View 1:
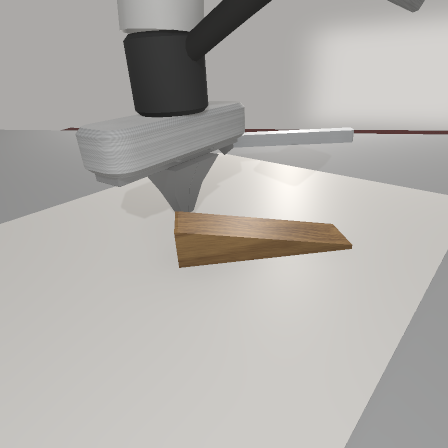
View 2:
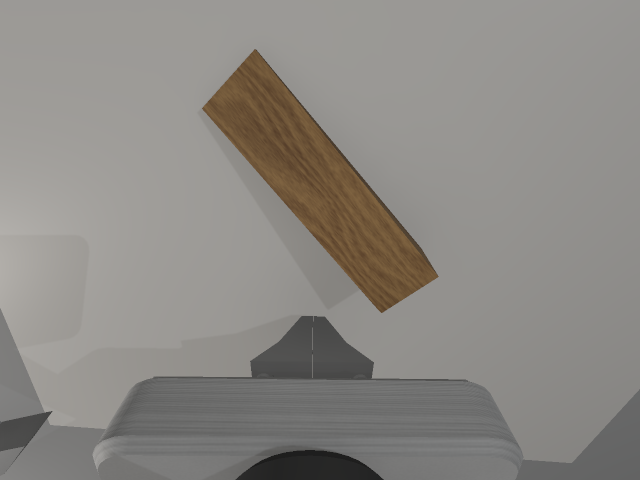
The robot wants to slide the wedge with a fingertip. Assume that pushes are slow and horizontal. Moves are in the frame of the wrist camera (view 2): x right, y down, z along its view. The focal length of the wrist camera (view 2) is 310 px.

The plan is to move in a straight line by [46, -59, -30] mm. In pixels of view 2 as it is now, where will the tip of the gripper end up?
[422, 198]

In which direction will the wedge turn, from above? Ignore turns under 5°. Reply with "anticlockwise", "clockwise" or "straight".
anticlockwise
